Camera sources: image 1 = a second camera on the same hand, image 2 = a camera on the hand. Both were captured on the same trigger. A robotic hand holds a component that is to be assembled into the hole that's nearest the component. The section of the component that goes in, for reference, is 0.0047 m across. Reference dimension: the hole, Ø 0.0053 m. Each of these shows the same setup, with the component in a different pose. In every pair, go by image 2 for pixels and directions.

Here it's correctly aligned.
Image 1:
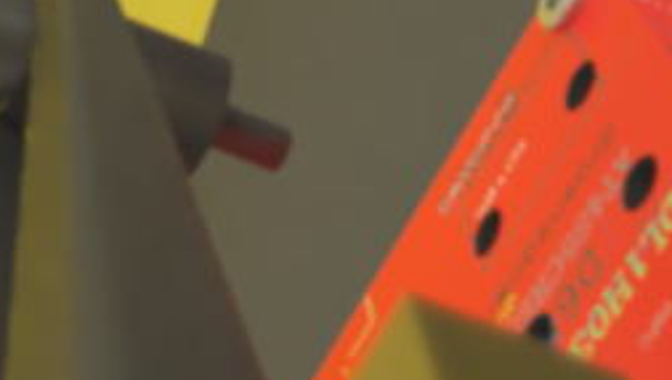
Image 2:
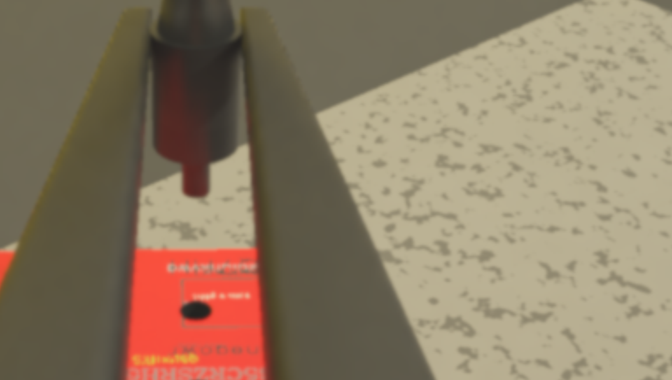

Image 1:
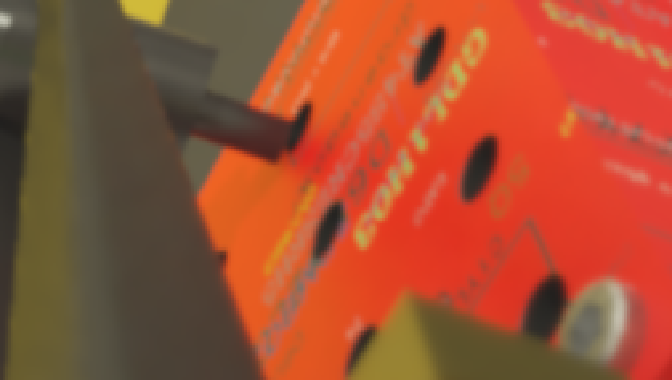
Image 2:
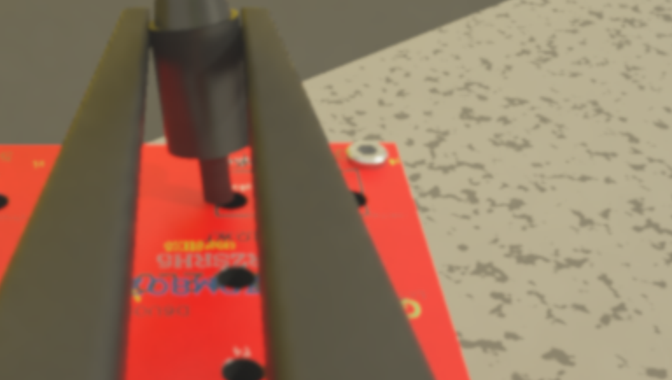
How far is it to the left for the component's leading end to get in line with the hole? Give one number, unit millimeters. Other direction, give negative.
-2

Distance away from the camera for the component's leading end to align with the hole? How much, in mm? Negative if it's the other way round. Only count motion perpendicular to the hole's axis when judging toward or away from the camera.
1

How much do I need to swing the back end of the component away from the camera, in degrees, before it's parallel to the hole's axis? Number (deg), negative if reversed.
-12

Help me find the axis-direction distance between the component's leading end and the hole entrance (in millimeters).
1

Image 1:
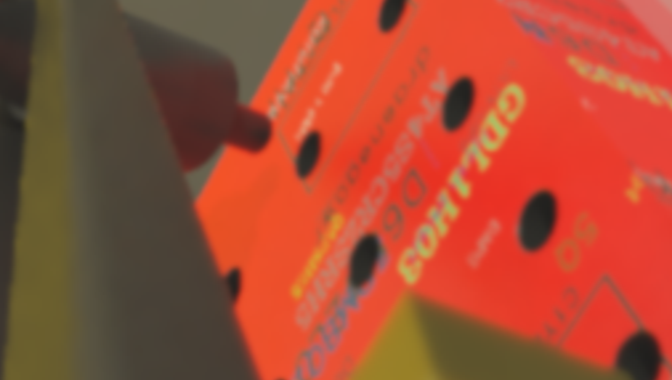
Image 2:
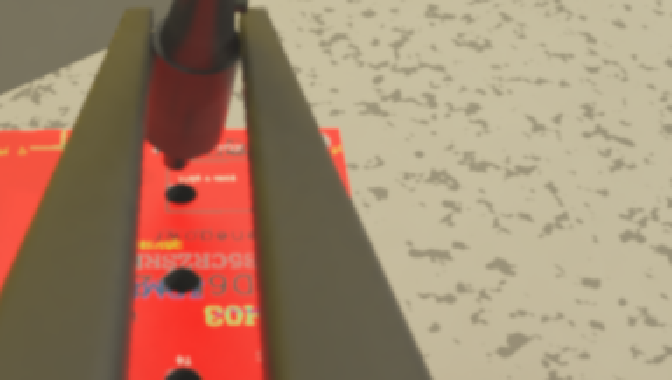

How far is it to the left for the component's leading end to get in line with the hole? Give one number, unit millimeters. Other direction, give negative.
-1

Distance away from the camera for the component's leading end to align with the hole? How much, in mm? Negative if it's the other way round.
-3

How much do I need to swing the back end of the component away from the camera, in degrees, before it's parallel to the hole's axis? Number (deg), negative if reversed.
11

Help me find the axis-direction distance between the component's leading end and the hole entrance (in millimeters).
5
